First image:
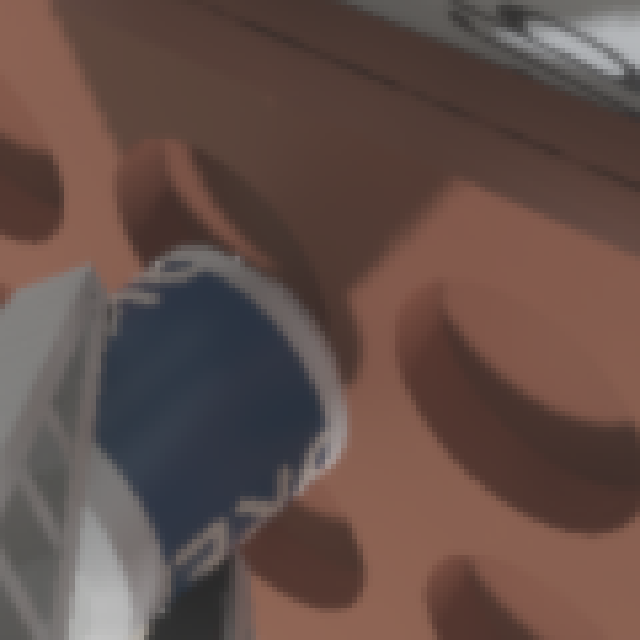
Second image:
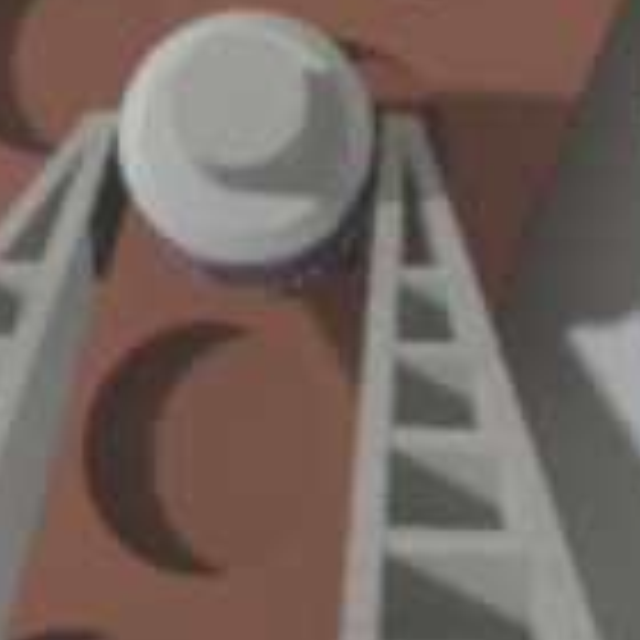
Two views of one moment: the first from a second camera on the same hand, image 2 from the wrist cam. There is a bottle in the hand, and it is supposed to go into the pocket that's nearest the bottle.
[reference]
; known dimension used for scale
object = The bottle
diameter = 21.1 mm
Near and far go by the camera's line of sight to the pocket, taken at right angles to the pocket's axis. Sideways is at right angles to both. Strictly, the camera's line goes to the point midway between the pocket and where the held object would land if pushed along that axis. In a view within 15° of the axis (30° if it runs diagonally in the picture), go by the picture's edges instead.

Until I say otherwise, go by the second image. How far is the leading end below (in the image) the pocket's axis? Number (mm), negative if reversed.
3

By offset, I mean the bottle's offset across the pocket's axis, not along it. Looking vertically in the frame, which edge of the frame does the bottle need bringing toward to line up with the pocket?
The top edge

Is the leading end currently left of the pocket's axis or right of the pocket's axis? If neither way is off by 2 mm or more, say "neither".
left

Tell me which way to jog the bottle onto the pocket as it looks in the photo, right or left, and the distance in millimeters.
Right, 7 millimeters

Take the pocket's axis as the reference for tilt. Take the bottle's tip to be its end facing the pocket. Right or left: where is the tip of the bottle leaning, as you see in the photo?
left

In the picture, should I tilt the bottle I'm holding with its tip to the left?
No
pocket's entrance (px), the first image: x=218, y=259
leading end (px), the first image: x=262, y=348
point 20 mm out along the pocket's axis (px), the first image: x=40, y=408
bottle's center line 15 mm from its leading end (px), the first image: x=129, y=453
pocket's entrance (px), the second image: x=331, y=154
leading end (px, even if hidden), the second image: x=257, y=183
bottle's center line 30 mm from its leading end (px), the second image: x=243, y=122
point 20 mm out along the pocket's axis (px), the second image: x=318, y=110
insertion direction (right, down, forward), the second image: [0.02, 0.31, 0.95]
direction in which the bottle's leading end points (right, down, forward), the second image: [-0.04, 0.30, 0.95]
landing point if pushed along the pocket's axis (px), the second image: x=259, y=187
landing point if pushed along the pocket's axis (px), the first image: x=279, y=333
